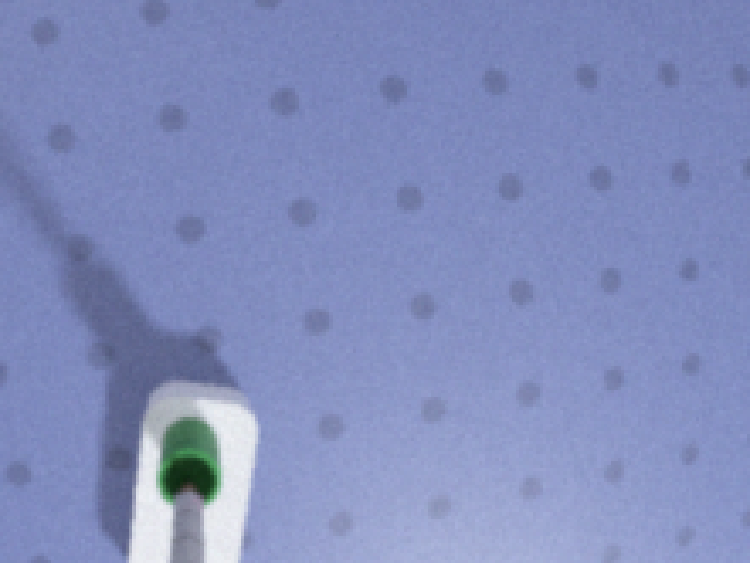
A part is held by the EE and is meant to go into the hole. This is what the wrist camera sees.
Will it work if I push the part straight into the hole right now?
Yes. It's lined up and straight, so slide it straight in.
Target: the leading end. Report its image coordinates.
(189, 483)
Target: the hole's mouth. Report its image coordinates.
(189, 481)
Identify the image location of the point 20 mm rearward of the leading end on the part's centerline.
(188, 511)
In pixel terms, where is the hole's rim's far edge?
(188, 505)
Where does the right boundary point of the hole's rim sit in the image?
(215, 482)
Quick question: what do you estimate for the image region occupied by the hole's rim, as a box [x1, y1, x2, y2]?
[163, 456, 215, 505]
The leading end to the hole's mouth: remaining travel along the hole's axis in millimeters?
Unclear from this far: about 0 to 15 mm. A closer look would settle it.
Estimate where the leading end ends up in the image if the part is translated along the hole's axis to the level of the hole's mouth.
(189, 481)
